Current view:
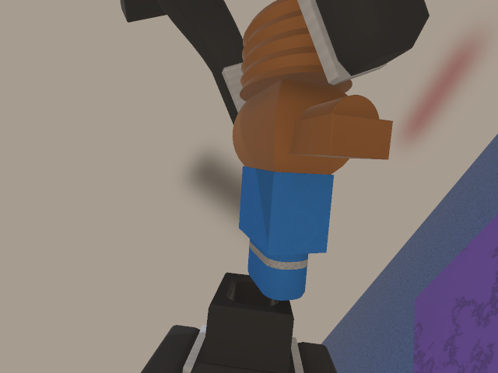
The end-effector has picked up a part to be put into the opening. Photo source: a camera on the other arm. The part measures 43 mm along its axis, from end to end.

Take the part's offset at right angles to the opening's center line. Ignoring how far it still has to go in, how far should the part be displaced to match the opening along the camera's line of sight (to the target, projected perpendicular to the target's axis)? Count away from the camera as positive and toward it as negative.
+3.5 mm
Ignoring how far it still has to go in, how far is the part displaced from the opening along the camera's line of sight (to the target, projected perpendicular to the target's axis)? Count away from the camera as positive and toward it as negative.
-3.5 mm
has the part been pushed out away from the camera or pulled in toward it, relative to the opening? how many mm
pulled in toward the camera, 3.5 mm
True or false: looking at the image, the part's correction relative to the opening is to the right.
False
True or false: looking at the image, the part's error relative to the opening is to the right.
True
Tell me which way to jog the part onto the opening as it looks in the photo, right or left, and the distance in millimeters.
Left, 3.6 millimeters
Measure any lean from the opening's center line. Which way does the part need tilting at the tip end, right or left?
Left
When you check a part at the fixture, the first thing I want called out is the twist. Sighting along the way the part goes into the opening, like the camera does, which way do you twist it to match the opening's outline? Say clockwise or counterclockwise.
clockwise
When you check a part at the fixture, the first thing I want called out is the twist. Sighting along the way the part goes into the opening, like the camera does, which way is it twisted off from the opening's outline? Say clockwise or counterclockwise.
counterclockwise
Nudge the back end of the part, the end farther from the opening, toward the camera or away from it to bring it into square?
Away from it
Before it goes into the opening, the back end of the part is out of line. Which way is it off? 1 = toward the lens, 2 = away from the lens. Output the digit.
1
